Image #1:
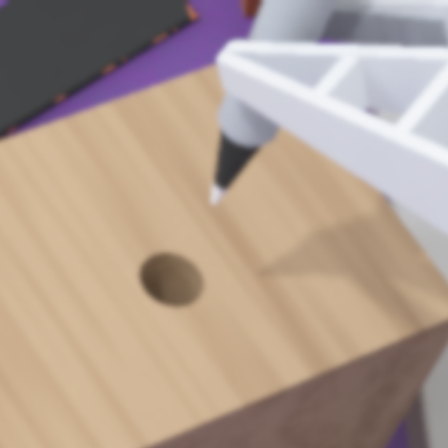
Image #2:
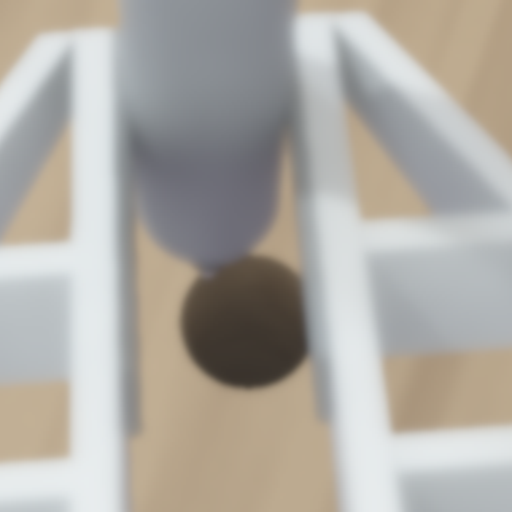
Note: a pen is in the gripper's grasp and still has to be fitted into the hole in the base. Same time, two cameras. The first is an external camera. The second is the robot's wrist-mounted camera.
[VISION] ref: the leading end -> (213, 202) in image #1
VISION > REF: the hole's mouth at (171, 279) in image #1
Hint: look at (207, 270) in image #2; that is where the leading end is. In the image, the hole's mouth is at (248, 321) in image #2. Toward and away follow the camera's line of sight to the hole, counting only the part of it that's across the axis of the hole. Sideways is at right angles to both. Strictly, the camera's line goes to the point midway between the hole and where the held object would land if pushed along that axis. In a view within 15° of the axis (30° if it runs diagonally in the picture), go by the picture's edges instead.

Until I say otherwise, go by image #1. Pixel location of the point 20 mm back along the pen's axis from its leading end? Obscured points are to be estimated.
(260, 92)
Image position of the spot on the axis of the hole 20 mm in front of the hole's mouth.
(211, 183)
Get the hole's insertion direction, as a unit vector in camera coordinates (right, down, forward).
[-0.19, 0.45, 0.87]
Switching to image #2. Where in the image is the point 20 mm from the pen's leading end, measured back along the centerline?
(208, 164)
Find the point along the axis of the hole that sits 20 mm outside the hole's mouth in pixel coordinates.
(246, 237)
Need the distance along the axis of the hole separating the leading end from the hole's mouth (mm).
20.0 mm
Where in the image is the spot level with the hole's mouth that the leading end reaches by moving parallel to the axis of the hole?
(214, 351)
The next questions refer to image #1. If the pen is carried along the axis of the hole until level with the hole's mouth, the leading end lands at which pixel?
(173, 297)
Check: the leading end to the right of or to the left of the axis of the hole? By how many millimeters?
right, 1.1 mm
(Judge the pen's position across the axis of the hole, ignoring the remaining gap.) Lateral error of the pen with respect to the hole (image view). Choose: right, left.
Right
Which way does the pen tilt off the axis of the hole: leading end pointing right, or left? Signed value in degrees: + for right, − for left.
0
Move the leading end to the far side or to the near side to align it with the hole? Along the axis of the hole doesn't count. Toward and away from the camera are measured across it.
far side
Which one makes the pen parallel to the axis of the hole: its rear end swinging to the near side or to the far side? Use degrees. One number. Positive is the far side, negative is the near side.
-1
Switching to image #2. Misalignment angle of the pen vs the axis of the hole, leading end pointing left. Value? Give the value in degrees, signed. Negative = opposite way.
1
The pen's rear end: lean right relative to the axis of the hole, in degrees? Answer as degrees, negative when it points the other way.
1
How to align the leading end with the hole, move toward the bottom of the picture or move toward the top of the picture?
up
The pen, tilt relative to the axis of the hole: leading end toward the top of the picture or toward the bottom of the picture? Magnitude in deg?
0°
